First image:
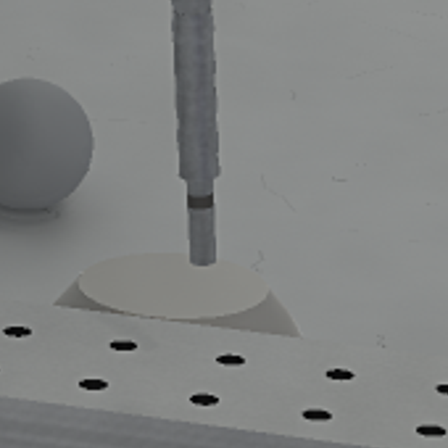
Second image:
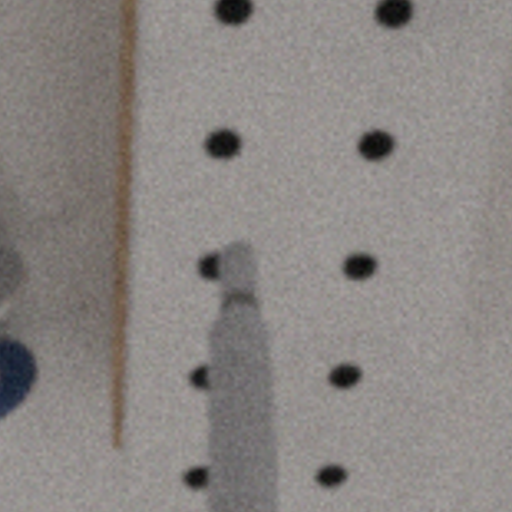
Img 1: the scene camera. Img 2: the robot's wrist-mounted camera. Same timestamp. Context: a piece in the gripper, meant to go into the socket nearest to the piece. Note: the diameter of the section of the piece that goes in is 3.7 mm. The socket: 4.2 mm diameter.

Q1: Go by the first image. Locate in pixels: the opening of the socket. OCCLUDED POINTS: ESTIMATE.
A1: [204, 399]
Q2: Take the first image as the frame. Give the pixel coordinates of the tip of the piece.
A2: [203, 261]
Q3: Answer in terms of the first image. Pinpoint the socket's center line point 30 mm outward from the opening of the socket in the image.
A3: [214, 199]
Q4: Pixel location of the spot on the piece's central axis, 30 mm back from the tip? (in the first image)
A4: [194, 57]
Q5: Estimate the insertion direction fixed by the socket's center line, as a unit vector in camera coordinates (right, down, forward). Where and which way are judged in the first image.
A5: [-0.05, 0.92, 0.38]
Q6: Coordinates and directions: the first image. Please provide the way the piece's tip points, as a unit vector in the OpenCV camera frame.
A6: [0.04, 0.90, 0.44]
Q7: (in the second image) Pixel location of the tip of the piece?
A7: [239, 256]
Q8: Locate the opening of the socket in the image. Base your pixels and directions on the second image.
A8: [223, 144]
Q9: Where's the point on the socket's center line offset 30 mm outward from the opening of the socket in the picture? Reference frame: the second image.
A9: [248, 327]
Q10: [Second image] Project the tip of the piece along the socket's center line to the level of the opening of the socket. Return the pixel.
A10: [222, 135]
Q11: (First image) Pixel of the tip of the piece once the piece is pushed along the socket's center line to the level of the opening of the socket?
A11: [196, 399]
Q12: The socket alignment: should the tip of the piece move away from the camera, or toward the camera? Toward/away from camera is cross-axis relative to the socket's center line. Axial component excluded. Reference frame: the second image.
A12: Away
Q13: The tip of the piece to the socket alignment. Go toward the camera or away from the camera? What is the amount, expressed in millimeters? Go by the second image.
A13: Away, 1 mm
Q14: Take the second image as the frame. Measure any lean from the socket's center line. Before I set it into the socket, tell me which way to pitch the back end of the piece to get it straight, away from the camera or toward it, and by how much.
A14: Away from the camera by 5°
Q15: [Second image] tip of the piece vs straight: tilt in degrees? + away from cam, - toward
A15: +5°
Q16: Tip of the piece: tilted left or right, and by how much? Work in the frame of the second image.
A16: Right by 4°
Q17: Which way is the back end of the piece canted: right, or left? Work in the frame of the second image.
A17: It's canted left.
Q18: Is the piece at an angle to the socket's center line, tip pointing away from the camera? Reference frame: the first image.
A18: Yes
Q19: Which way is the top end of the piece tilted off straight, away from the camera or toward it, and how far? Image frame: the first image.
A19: Toward the camera, 3 degrees
